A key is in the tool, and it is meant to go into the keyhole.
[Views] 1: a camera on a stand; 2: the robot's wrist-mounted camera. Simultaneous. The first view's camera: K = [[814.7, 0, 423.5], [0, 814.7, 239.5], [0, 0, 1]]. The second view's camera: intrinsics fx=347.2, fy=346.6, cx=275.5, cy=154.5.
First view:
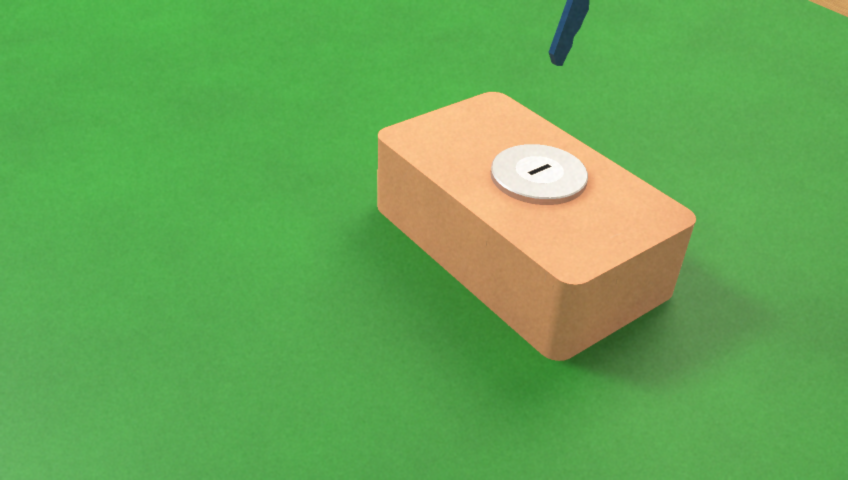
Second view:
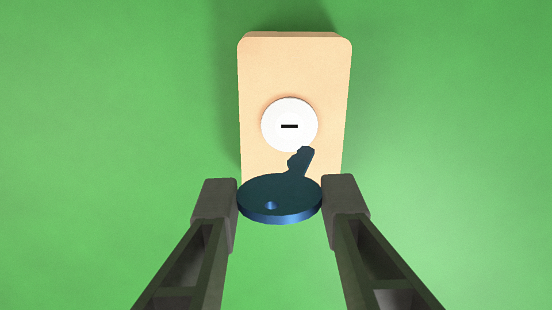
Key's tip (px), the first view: [557, 64]
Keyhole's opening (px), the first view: [539, 169]
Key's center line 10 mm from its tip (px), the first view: [570, 28]
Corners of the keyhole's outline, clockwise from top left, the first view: [526, 172], [547, 163], [552, 166], [531, 175]
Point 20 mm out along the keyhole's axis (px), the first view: [548, 111]
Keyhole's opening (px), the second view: [289, 126]
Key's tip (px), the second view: [305, 147]
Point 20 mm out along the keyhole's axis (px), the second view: [291, 141]
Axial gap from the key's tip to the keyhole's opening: 37.7 mm
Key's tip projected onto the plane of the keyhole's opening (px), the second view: [298, 117]
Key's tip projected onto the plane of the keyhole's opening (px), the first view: [538, 181]
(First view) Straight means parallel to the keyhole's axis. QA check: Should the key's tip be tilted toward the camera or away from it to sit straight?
The tip should be tilted 12.4° away from the camera.
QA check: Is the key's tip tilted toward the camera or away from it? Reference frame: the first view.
The tip is tilted 12.4° toward the camera.
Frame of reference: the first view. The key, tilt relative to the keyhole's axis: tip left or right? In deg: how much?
11.2° left
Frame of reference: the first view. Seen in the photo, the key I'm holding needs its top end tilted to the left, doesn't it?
Yes
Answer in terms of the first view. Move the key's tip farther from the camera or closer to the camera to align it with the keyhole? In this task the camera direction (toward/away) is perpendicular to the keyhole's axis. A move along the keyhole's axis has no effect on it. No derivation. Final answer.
Farther
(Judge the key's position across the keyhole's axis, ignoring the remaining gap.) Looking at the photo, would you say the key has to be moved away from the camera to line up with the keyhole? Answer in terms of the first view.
Yes
